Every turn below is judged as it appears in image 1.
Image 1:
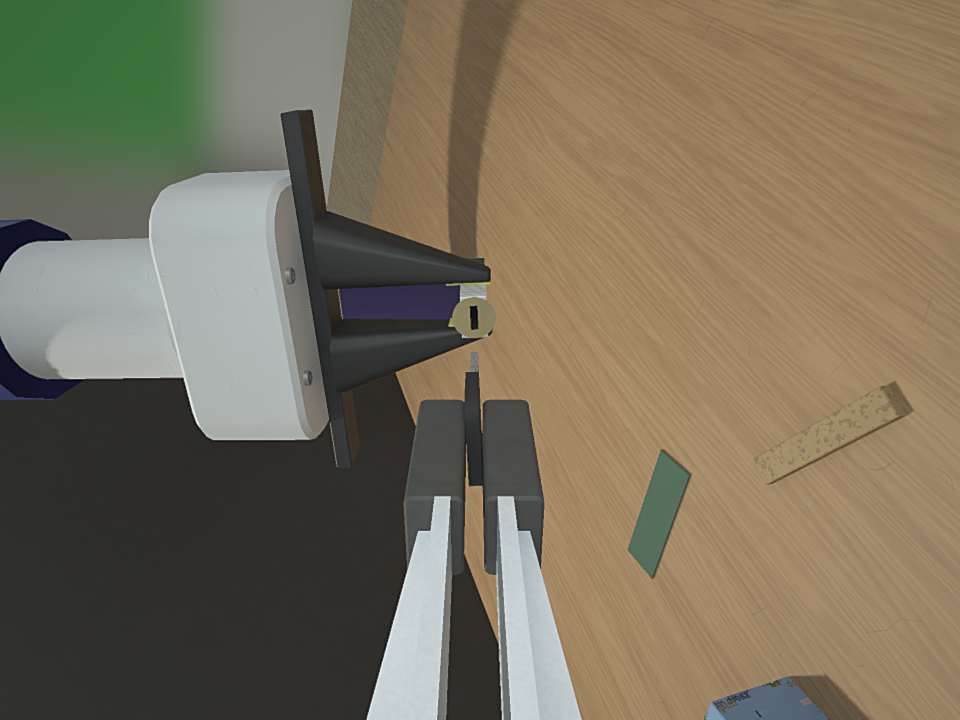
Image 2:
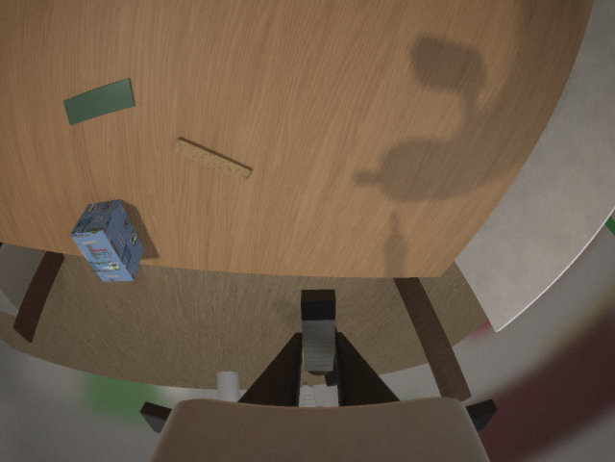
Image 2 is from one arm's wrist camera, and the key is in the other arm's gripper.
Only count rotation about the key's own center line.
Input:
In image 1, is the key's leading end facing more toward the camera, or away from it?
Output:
away
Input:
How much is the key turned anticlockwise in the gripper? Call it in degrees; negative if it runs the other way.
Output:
+3
